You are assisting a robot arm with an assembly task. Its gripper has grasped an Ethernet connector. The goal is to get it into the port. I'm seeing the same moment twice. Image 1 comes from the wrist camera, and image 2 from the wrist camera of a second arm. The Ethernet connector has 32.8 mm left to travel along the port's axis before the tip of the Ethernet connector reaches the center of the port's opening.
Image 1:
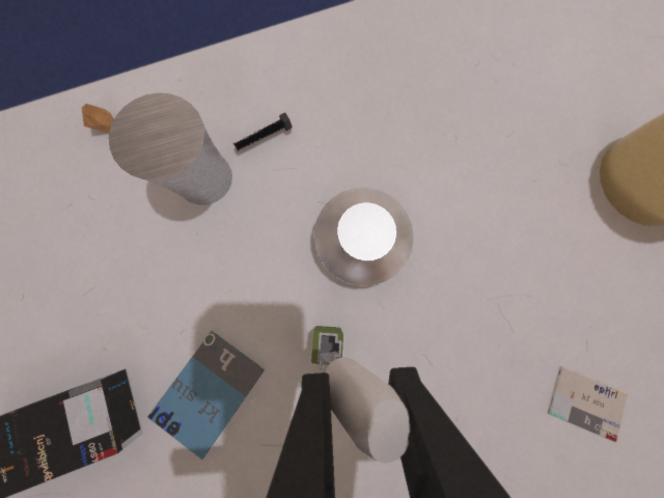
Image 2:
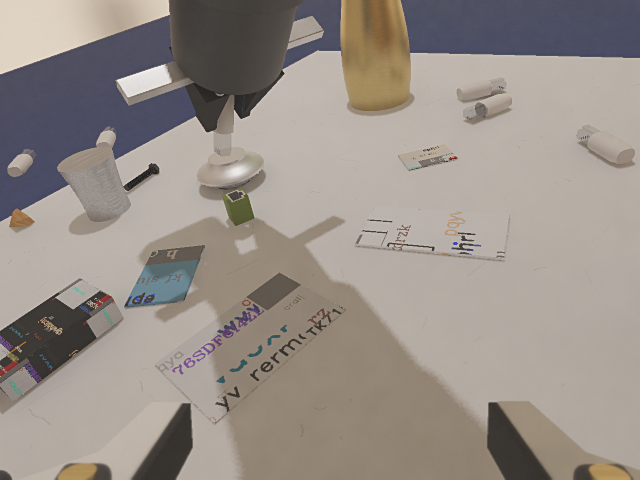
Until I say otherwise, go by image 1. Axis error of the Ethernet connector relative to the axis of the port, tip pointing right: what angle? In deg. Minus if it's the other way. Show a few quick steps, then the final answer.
Tip at (328, 368)
30 mm back along its center line: (362, 403)
If it were straight, that would be at (329, 402)
The difference has a component of 33.6 px right
At about 3.76 px/mm, that's 33.6 / 3.76 = 8.9 mm
Its rear end leans asin(8.9 / 30) = 17° that way, so its tip points left
So: -17

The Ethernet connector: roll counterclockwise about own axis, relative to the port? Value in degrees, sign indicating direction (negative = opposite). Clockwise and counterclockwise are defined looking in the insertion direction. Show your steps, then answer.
Across its tip, its midline runs from (316, 370) to (339, 366)
Matched to the port, that would run from (316, 368) to (339, 368)
So it's rolled about 7° counterclockwise
So: 7
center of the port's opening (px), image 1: (327, 348)
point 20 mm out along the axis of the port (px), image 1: (327, 358)
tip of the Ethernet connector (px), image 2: (221, 153)
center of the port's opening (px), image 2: (234, 195)
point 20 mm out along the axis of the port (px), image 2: (227, 170)
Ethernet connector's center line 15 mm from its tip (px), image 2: (222, 131)
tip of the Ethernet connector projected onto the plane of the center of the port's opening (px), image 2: (234, 196)
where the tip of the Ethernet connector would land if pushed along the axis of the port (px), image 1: (327, 348)
